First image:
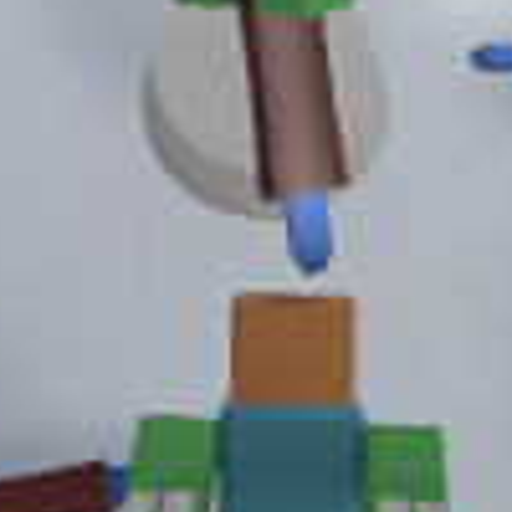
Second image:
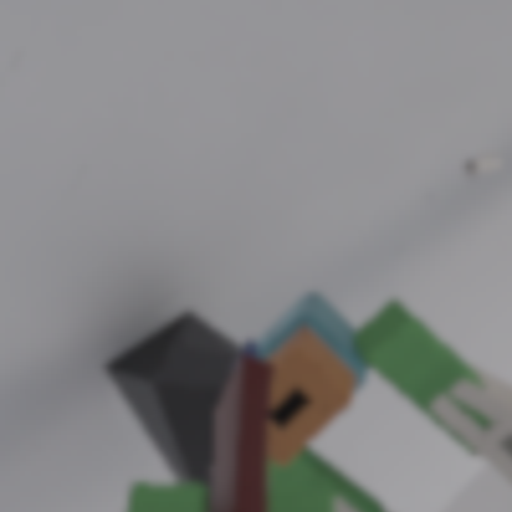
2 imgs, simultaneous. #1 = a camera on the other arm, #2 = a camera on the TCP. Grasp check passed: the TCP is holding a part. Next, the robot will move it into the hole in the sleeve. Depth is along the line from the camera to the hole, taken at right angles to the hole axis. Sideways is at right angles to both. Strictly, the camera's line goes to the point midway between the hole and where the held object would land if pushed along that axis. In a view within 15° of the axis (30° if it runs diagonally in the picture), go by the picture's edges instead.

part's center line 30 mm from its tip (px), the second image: [239, 475]
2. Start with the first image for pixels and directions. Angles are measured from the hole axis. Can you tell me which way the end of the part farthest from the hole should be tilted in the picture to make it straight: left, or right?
Right
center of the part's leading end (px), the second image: [246, 346]
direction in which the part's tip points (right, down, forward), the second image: [-0.03, -0.61, 0.79]
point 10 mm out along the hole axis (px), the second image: [282, 429]
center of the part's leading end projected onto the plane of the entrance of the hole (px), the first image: [314, 289]
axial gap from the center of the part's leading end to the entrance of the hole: 2 mm
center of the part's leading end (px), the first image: [314, 273]
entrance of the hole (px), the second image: [289, 408]
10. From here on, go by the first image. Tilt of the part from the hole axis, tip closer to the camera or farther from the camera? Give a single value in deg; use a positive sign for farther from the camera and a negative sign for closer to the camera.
+15
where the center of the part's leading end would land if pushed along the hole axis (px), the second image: [248, 343]
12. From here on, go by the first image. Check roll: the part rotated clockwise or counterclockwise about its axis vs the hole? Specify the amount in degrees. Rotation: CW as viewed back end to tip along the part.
Hard to tell from this view: probably between 8 degrees clockwise and 26 degrees counterclockwise. I'd look again from closer, or from another side.
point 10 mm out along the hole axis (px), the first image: [296, 214]
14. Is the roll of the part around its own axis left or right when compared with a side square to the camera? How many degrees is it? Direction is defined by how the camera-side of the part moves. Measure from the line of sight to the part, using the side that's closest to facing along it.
Hard to tell from this view: somewhere between 10 degrees left and 49 degrees right. A closer look or another angle would help.
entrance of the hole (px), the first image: [294, 297]
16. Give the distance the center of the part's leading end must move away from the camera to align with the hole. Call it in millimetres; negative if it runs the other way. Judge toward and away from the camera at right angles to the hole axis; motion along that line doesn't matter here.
-11
